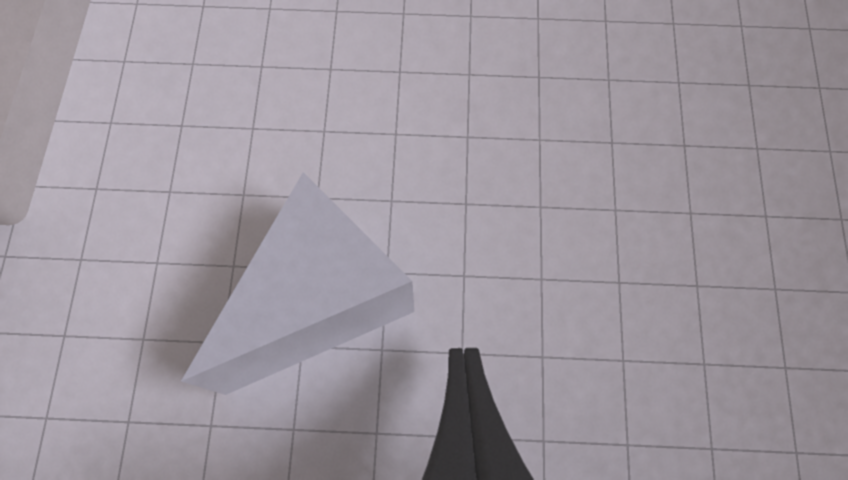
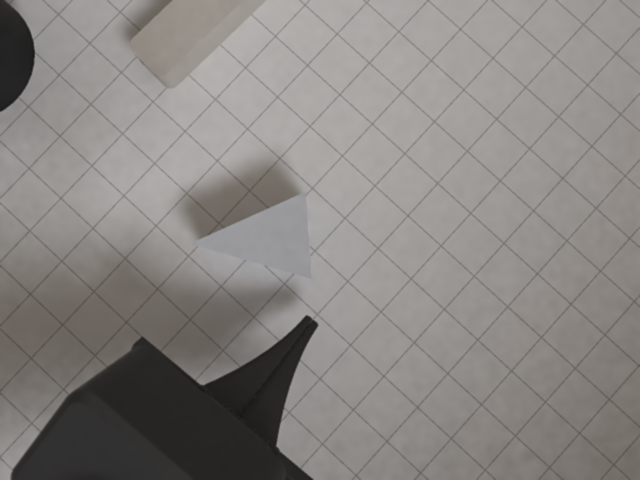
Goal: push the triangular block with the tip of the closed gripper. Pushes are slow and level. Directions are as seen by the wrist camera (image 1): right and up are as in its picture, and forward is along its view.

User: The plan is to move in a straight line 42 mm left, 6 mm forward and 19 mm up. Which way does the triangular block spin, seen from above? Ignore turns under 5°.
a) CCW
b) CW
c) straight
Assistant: a

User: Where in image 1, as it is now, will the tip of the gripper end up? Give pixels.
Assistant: (297, 278)

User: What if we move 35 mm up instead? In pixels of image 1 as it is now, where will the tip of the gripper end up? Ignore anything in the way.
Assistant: (463, 214)
